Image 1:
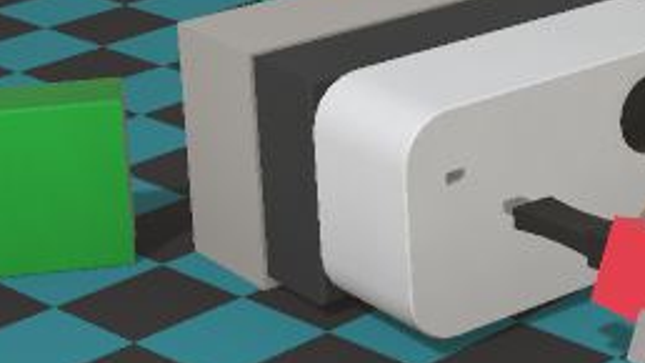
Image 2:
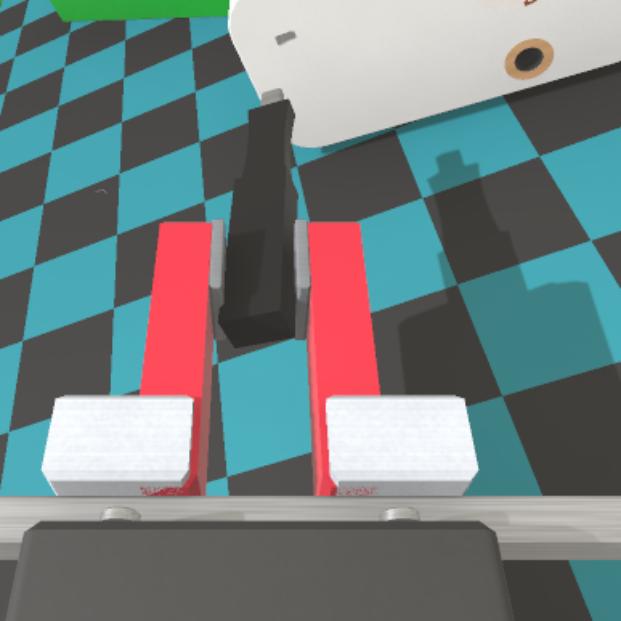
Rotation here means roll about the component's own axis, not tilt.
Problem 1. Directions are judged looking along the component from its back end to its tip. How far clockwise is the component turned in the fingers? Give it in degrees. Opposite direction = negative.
-20.5
